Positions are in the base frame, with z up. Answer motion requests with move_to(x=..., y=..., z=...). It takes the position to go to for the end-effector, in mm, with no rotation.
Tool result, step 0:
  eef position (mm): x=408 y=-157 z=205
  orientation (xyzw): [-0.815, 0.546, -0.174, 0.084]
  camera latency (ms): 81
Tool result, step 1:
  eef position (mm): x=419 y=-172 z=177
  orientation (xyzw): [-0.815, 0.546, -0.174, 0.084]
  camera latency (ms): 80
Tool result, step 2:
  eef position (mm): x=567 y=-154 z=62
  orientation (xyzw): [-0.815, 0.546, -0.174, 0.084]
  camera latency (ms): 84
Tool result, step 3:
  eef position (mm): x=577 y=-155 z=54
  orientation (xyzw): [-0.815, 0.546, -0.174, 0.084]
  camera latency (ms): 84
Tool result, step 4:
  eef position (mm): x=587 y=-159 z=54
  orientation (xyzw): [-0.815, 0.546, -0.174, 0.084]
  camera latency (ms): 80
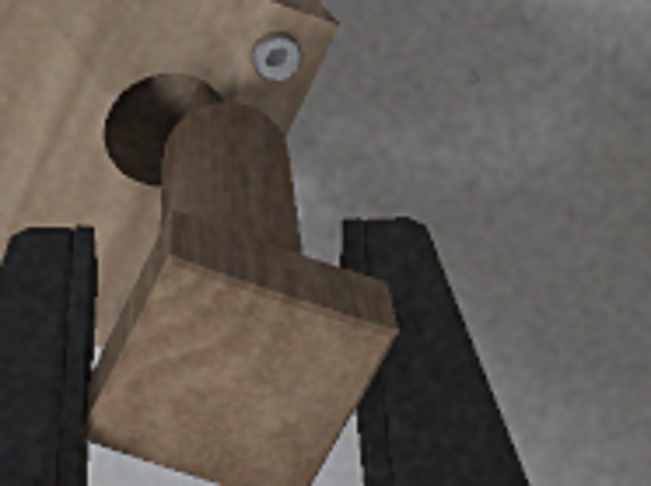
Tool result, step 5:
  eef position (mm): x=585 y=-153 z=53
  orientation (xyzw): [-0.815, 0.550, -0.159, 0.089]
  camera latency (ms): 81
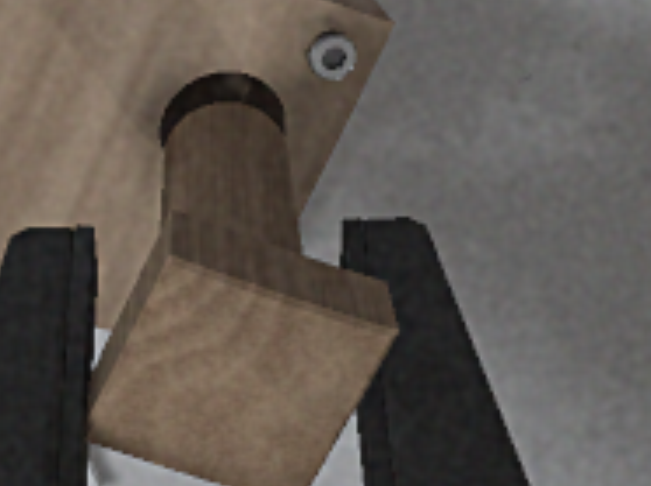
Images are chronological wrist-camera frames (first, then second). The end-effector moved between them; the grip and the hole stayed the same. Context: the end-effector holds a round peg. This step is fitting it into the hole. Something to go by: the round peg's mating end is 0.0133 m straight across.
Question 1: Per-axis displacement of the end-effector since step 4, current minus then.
x=-2 y=6 z=-1
